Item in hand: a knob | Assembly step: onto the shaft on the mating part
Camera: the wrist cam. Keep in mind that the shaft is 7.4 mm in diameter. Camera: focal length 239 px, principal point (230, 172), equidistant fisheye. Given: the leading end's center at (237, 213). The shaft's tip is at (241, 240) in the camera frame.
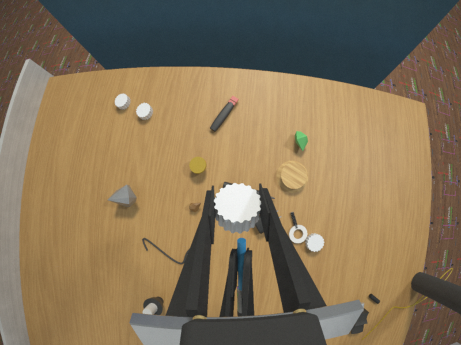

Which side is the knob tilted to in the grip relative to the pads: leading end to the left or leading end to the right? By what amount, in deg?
1 degree left

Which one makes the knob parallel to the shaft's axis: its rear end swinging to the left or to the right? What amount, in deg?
3 degrees left

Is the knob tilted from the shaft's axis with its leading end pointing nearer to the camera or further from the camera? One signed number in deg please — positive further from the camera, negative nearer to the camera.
26

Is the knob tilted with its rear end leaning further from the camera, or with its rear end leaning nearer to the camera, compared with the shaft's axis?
Nearer
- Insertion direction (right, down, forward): [0.03, 0.92, 0.40]
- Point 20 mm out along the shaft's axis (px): (241, 221)
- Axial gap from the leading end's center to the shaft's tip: 26.5 mm
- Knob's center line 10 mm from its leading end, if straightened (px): (236, 202)
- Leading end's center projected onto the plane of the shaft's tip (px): (237, 240)
